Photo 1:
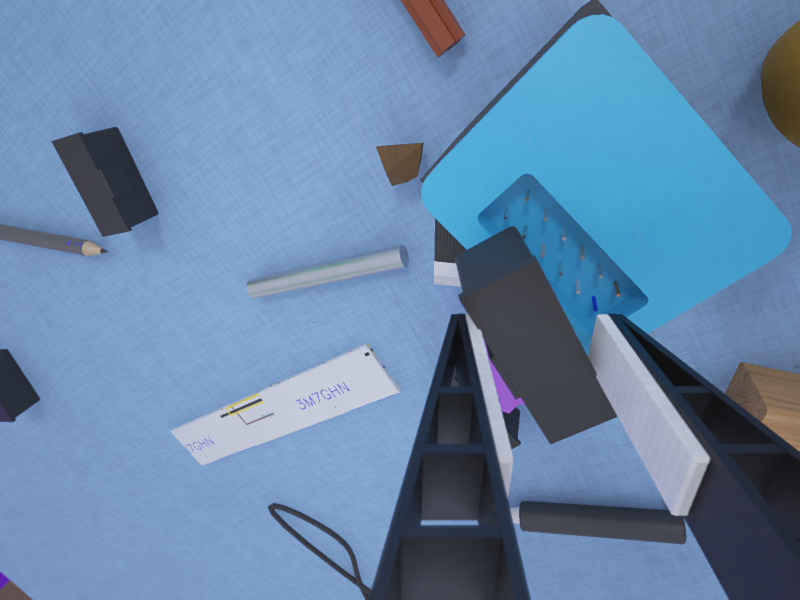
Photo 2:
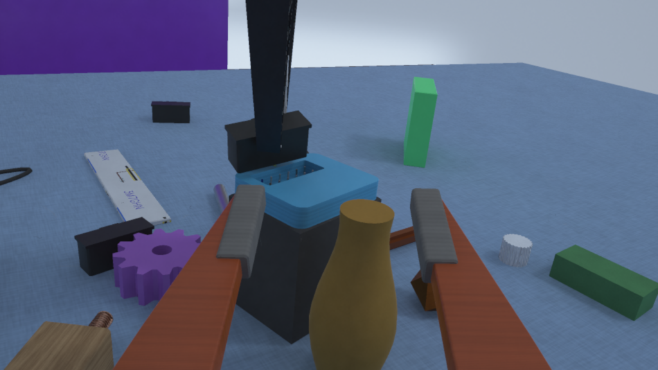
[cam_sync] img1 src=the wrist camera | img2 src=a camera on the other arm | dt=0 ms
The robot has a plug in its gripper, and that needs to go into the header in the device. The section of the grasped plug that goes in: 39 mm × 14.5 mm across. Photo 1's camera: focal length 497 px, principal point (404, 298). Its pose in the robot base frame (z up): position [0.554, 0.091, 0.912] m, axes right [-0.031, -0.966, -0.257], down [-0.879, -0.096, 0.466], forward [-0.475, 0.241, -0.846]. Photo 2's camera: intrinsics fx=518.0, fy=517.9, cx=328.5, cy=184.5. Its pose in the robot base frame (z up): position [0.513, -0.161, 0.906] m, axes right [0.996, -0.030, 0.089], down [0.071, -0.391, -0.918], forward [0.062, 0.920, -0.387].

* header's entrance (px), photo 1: (562, 259)
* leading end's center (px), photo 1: (522, 309)
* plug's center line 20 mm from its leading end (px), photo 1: (544, 361)
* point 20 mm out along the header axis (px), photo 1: (563, 303)
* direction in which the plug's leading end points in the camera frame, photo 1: [0.00, -0.48, 0.88]
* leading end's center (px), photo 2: (268, 157)
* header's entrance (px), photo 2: (288, 171)
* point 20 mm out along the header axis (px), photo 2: (290, 134)
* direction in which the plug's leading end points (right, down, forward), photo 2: [-0.09, 0.79, 0.61]
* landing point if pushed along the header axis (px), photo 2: (267, 165)
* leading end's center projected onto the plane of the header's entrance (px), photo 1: (523, 301)
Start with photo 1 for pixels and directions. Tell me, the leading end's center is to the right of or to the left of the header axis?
left
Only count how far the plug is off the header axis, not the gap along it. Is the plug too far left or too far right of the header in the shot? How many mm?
Left, 8.0 mm
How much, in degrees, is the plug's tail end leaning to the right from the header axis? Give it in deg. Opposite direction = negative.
14.9
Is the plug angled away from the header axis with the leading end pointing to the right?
no
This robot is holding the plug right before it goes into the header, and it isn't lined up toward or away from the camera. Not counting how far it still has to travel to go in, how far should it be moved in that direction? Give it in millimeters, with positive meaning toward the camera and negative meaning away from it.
+10.7 mm
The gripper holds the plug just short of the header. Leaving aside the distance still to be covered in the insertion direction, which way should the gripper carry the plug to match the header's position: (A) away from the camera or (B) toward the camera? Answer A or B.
B
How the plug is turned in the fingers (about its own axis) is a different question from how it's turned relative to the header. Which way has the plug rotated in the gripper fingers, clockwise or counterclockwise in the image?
Counterclockwise
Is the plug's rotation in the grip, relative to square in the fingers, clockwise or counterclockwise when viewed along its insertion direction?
Counterclockwise
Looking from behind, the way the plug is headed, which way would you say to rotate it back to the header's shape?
Counterclockwise.
